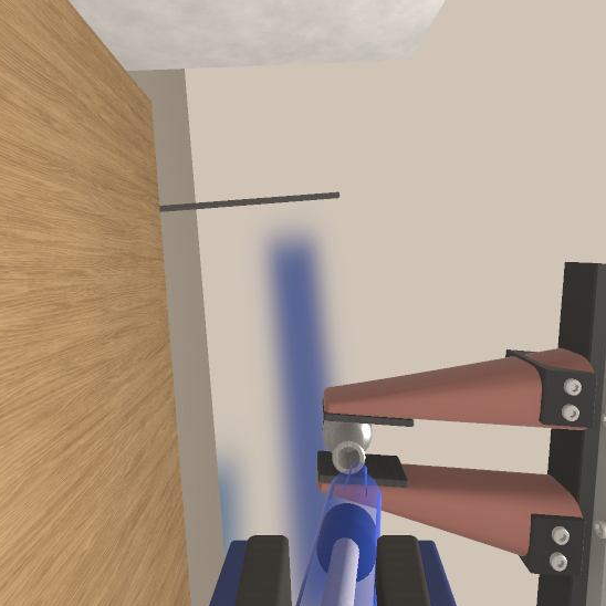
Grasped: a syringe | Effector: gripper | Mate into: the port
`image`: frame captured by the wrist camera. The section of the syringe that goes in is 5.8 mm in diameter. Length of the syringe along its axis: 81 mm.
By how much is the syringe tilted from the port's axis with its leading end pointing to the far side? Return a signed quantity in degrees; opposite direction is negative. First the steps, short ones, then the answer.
Leading end at [358, 470]
30 mm back along its center line: [347, 541]
If it were straight, that would be at [366, 551]
The difference has a component of 9.9 px to the near side
At about 5.01 px/mm, that's 9.9 / 5.01 = 2.0 mm
Its back end leans asin(2.0 / 30) = 4° that way, so its leading end points to the far side
Answer: +4
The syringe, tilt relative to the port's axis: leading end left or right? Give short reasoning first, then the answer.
Leading end at [358, 470]
30 mm back along its center line: [347, 541]
If it were straight, that would be at [366, 551]
The difference has a component of 18.7 px left
At about 4.95 px/mm, that's 18.7 / 4.95 = 3.8 mm
Its back end leans asin(3.8 / 30) = 7° that way, so its leading end points right
Answer: right
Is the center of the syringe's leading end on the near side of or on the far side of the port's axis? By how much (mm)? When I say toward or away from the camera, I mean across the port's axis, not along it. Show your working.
Leading end at [358, 470], port at [348, 458]
Gap along the axis ≈ 11.2 mm
Pushed straight in, it lands at [356, 450]
Its miss has a component of 7.5 px to the near side
Scale that way ≈ 3.32 px/mm
Offset = 7.5 / 3.32 = 2.3 mm
Answer: near side, 2.3 mm
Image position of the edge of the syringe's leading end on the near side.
[358, 461]
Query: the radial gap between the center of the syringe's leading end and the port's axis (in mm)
3.5 mm
